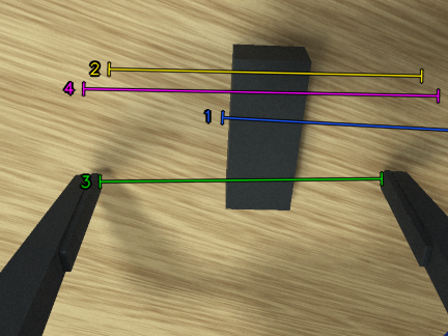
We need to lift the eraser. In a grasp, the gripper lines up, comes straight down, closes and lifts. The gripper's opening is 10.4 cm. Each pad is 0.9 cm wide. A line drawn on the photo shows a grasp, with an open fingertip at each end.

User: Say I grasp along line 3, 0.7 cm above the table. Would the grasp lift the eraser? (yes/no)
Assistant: yes
